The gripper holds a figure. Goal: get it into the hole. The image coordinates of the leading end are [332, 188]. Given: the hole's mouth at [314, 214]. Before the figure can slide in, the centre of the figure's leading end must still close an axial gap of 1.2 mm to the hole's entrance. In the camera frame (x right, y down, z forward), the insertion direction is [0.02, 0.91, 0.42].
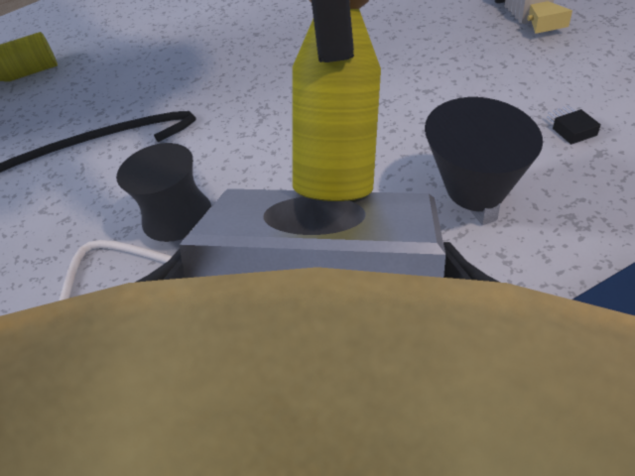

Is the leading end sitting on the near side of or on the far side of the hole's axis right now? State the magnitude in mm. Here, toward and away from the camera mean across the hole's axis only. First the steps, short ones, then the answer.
Leading end at [332, 188], hole at [314, 214]
Gap along the axis ≈ 1.2 mm
Pushed straight in, it lands at [332, 192]
Its miss has a component of 21.4 px to the far side
Scale that way ≈ 1.37 px/mm
Offset = 21.4 / 1.37 = 15.6 mm
=> far side, 15.6 mm

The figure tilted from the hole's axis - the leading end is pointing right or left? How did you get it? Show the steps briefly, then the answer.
Leading end at [332, 188]
30 mm back along its center line: [336, 73]
If it were straight, that would be at [331, 74]
The difference has a component of 4.8 px right
At about 4.01 px/mm, that's 4.8 / 4.01 = 1.2 mm
Its back end leans asin(1.2 / 30) = 2° that way, so its leading end points left
=> left

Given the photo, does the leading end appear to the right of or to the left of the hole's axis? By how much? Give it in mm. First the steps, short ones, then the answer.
Leading end at [332, 188], hole at [314, 214]
Gap along the axis ≈ 1.2 mm
Pushed straight in, it lands at [332, 192]
Its miss has a component of 18.7 px right
Scale that way ≈ 3.84 px/mm
Offset = 18.7 / 3.84 = 4.9 mm
=> right, 4.9 mm
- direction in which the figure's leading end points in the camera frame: [-0.02, 0.91, 0.40]
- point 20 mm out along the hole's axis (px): [312, 133]
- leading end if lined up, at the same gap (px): [314, 209]
